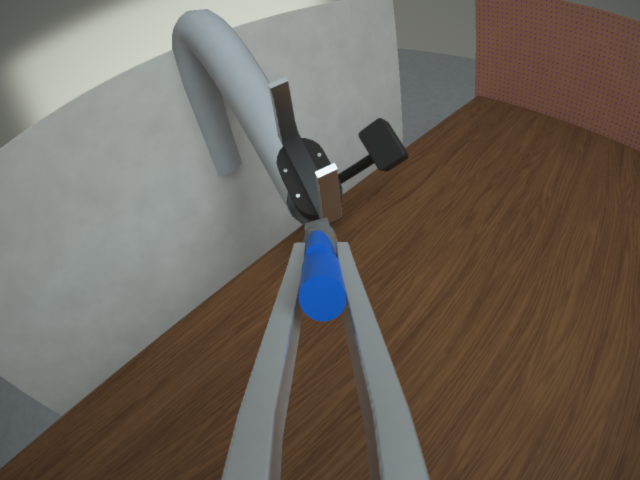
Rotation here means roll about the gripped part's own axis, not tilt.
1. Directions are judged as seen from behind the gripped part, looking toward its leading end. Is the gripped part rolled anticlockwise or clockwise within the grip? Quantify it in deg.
14 degrees anticlockwise
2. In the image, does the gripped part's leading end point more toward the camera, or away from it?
away
